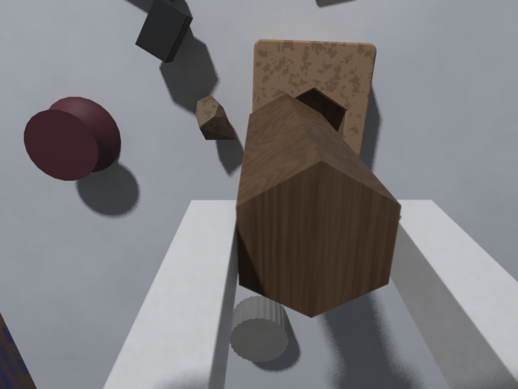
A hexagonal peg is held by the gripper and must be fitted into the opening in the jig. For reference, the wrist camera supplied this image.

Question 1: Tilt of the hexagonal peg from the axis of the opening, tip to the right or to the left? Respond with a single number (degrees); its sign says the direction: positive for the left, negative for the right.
1
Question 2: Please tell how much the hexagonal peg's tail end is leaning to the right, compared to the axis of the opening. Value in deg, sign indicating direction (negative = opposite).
1
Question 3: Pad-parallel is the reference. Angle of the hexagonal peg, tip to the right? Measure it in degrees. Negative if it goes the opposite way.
-1
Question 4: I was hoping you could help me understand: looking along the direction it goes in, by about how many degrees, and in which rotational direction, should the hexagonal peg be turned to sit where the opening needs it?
3° clockwise
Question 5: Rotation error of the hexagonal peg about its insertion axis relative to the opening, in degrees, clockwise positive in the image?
-3
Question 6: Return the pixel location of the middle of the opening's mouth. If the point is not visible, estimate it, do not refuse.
[310, 129]
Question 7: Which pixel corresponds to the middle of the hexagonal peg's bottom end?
[284, 134]
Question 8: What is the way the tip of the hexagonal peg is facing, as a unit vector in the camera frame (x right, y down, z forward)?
[0.00, -0.40, 0.92]
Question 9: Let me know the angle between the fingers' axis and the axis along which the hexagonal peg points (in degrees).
1°
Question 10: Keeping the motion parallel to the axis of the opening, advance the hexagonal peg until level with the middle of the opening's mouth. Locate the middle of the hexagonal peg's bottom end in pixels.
[283, 129]
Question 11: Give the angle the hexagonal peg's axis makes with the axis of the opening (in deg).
1°
